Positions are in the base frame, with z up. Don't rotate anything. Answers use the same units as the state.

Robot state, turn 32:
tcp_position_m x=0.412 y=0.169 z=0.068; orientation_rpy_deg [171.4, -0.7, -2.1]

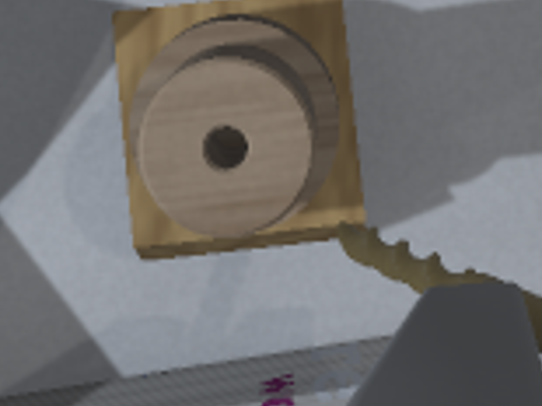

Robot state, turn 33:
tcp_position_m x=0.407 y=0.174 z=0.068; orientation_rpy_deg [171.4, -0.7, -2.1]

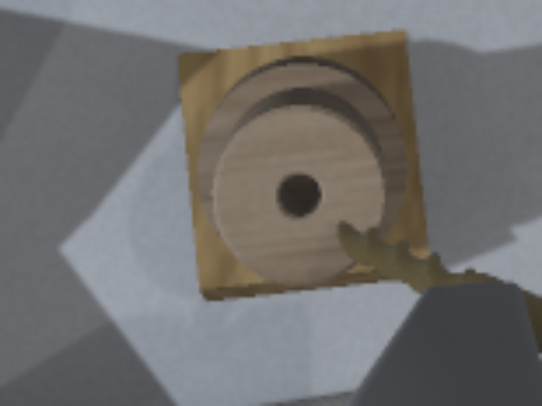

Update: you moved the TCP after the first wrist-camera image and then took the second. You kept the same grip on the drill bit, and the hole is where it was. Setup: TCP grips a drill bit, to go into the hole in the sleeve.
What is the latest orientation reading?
[171.4, -0.7, -2.1]
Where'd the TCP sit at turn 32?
x=0.412 y=0.169 z=0.068
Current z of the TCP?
0.068 m
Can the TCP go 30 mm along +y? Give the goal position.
x=0.407 y=0.204 z=0.068
